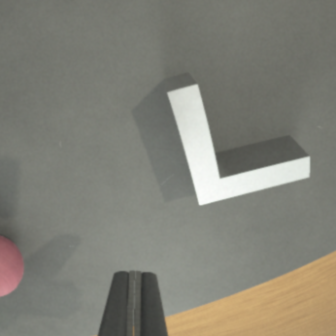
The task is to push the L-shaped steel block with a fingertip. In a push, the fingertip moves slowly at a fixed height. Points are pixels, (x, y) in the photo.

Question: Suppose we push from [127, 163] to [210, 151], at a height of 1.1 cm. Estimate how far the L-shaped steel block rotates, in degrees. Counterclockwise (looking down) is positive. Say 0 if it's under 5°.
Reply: 0
